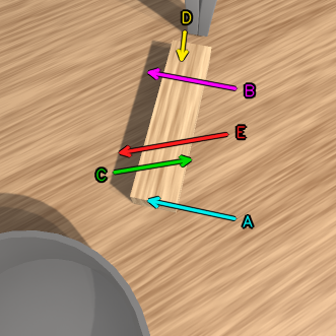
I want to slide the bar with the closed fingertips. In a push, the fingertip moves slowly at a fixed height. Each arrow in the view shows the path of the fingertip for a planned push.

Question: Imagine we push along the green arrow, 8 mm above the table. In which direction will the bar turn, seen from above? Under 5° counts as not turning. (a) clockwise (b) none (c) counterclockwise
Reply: c
